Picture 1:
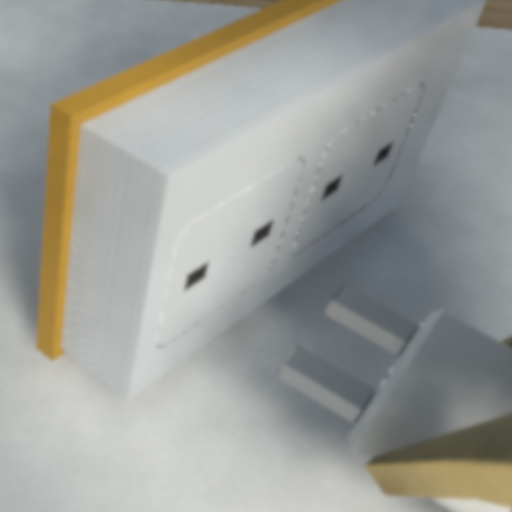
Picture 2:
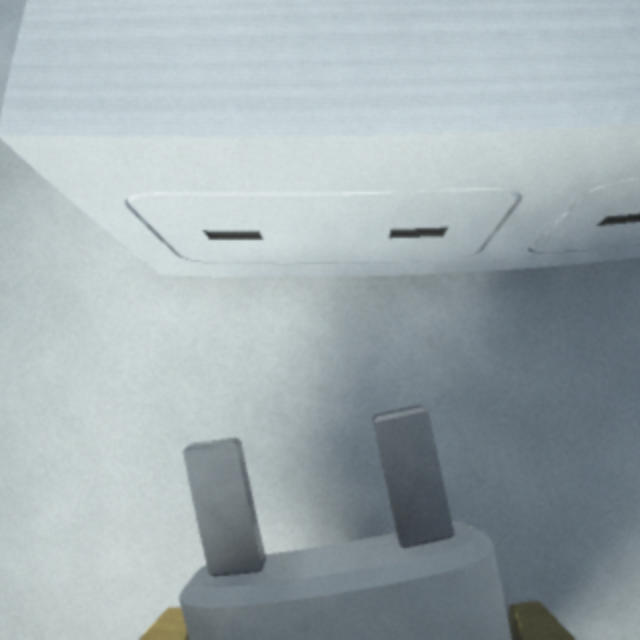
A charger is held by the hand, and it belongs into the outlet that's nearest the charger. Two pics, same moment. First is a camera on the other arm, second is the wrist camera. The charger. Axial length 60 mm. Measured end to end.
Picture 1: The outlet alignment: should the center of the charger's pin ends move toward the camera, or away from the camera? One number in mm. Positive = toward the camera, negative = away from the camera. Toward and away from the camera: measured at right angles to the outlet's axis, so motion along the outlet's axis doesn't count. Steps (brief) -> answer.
Picture 1: tip at (310, 328), outlet at (230, 254)
Picture 2: tip at (304, 428), outlet at (325, 235)
Let g be the gap along the axis, d the offset away from picture 1's camera, and s the offset downward in picture 1
s ≈ 3.9 mm
In picture 1 it looks 21.2 mm out along the axis: 0.92 g + 0.39 d = 21.2
In picture 2 it looks -2.6 mm across the axis (right is positive): 0.76 d - 0.65 s = -2.6
Solving: g = 23.1 mm, d = -0.1 mm
Answer: -0.1
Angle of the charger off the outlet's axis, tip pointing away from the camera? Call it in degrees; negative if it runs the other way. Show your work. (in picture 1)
If it were straight, the charger would be seen about 74° from end-on
It's seen about 86° from end-on
Its rear end leans 86 - 74 = 12° away from the camera, so its tip points toward the camera
Answer: -12
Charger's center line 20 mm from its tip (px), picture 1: (405, 382)
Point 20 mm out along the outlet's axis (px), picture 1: (309, 303)
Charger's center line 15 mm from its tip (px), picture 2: (329, 545)
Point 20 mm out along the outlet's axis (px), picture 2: (326, 403)
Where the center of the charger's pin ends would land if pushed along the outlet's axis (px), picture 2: (304, 241)
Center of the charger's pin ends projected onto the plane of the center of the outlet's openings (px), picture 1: (219, 269)
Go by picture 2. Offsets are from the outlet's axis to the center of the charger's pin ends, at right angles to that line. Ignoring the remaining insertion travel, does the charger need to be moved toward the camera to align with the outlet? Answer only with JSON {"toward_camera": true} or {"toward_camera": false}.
{"toward_camera": true}
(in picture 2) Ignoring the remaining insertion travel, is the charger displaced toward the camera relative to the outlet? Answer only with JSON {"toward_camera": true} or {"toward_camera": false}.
{"toward_camera": false}
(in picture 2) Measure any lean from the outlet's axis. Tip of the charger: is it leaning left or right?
Left.
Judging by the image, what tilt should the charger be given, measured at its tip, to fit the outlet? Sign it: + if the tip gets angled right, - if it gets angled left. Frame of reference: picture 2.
11°
